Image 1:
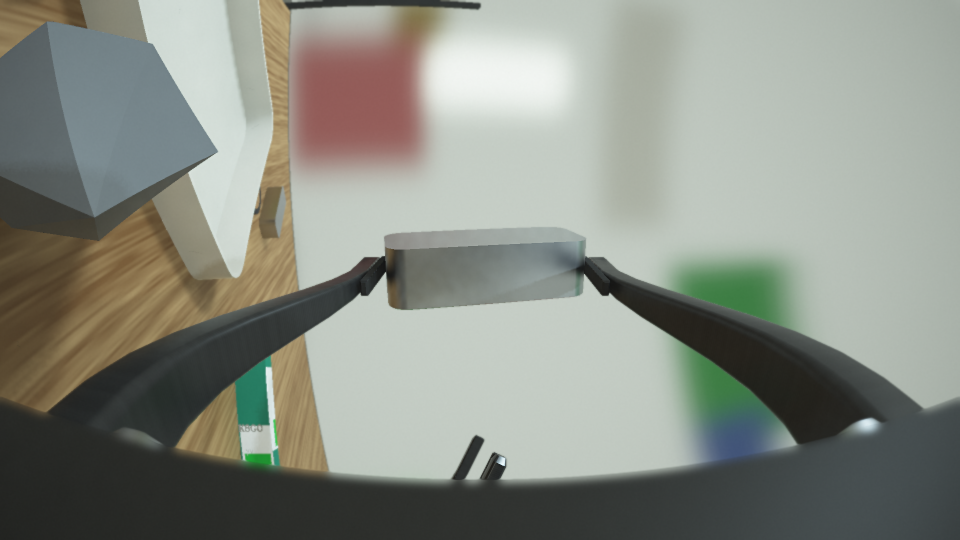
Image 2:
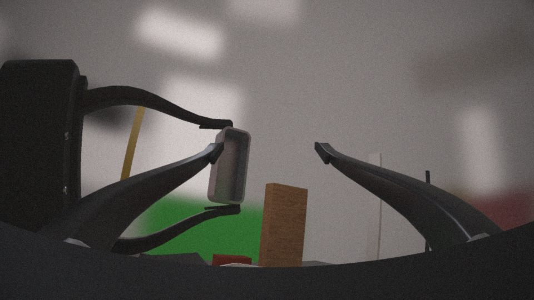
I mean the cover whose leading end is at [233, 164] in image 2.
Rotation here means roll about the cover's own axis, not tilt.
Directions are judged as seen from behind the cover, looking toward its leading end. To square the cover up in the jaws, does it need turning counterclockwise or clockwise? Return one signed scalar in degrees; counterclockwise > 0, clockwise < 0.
-13.1

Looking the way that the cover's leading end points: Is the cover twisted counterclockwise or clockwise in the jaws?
counterclockwise

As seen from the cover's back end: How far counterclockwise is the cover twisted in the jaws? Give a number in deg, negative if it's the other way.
13.1

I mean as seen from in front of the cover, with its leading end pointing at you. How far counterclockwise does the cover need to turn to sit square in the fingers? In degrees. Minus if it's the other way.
13.1
